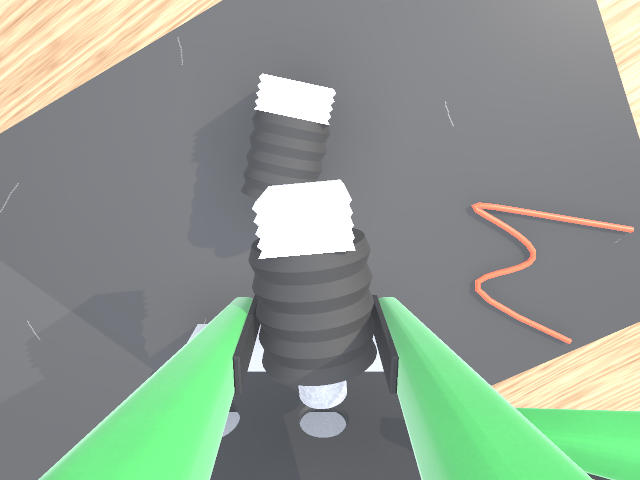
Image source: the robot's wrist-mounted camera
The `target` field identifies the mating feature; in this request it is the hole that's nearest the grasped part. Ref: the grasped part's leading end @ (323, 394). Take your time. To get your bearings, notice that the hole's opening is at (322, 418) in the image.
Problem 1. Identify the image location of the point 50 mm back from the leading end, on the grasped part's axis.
(309, 251)
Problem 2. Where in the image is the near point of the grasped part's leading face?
(323, 408)
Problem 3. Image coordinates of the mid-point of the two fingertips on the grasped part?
(315, 308)
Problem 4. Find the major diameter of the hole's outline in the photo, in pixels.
47 px
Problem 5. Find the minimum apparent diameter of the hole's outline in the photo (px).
32 px
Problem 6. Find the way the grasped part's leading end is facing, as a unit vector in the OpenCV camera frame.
[0.09, 0.97, 0.24]
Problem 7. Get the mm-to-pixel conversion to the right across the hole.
2.9
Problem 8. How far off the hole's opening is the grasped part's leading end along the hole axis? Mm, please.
10.9 mm
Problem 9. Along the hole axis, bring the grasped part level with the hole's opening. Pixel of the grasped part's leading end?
(323, 422)
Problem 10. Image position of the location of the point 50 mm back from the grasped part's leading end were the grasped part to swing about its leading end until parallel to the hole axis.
(324, 251)
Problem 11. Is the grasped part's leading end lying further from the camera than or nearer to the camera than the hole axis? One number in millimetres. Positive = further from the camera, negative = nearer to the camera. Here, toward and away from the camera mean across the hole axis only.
-1.8
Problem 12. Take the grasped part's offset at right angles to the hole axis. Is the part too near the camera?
Yes
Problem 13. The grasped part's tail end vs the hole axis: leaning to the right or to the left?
left
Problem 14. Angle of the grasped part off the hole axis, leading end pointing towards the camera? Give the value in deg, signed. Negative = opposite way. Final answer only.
1
